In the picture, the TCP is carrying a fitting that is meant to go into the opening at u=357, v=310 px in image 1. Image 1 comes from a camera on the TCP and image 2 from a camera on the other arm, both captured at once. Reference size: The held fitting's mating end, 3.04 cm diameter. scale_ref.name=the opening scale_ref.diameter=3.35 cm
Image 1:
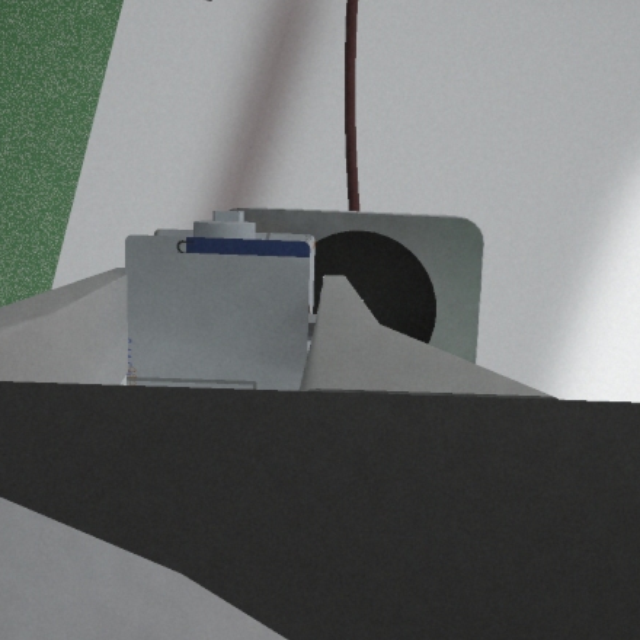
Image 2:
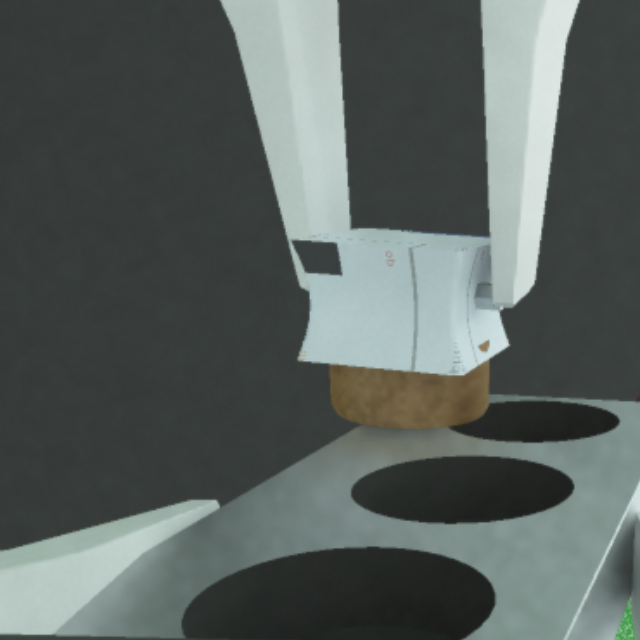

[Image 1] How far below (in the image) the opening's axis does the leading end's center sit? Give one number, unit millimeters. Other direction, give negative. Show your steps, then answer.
Leading end at [241, 306], opening at [357, 310]
Gap along the axis ≈ 0.8 mm
Pushed straight in, it lands at [241, 306]
Its miss has a component of 3.6 px toward the top of the picture
Scale that way ≈ 4.69 px/mm
Offset = 3.6 / 4.69 = 0.8 mm
Answer: -0.8
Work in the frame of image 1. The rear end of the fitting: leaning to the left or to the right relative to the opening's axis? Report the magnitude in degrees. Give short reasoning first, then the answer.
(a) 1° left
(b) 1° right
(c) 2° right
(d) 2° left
Leading end at [241, 306]
30 mm back along its center line: [218, 331]
If it were straight, that would be at [211, 329]
The difference has a component of 7.6 px to the right
At about 5.73 px/mm, that's 7.6 / 5.73 = 1.3 mm
Its rear end leans asin(1.3 / 30) = 2° that way, so its leading end points to the left
Answer: c
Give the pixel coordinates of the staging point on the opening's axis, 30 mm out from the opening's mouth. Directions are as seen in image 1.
[352, 334]
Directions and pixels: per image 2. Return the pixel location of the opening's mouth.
[532, 419]
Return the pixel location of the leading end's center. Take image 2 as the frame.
[411, 409]
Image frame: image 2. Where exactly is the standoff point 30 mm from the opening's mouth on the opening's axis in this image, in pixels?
[531, 255]
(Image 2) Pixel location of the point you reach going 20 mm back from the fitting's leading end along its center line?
[409, 304]
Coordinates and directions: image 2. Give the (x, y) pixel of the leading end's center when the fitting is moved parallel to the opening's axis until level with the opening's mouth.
[411, 413]
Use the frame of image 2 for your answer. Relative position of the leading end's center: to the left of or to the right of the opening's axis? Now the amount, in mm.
23.4 mm left
